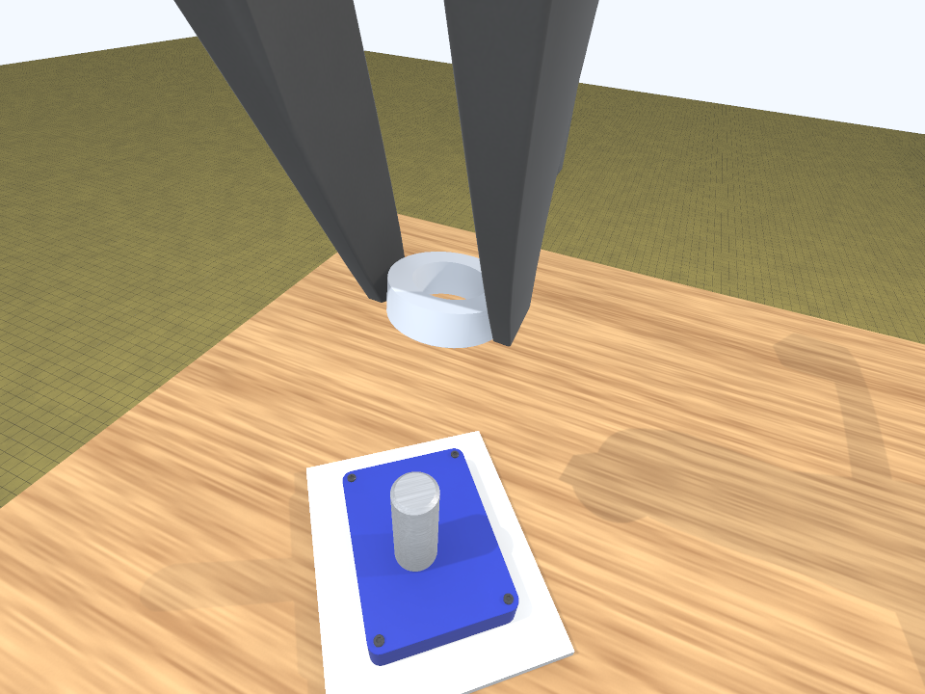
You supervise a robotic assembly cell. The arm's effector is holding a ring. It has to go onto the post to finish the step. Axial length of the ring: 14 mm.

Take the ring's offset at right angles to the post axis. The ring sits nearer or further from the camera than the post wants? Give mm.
Further, 17.6 mm.

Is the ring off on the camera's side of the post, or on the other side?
the other side

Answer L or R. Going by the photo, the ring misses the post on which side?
R

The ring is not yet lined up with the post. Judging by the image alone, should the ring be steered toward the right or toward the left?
Toward the left

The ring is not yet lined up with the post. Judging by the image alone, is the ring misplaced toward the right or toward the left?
Toward the right

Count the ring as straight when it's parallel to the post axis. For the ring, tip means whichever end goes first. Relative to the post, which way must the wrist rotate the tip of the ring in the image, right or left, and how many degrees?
Right, 4 degrees

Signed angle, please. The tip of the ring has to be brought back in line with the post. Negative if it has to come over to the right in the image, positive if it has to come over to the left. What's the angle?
-4°

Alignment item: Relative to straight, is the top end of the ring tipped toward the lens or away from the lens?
The top end is tipped 3° away from the lens.
